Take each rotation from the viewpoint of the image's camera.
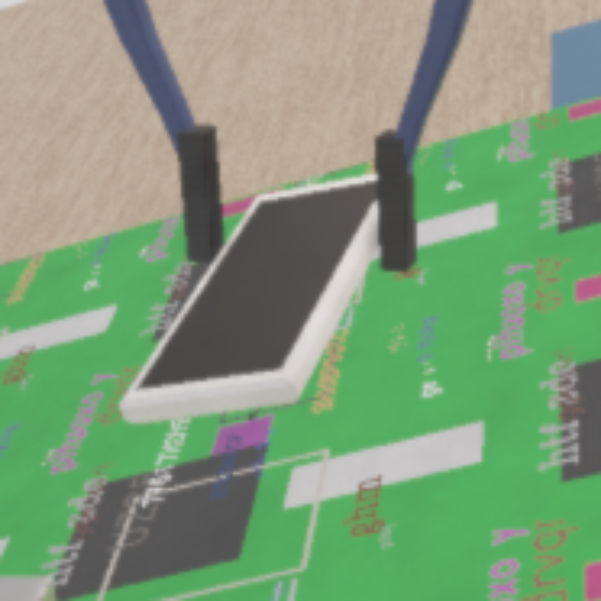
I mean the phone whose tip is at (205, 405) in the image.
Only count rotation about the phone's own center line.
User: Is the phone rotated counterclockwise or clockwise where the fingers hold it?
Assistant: Counterclockwise

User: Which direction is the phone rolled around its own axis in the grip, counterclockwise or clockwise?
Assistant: Counterclockwise
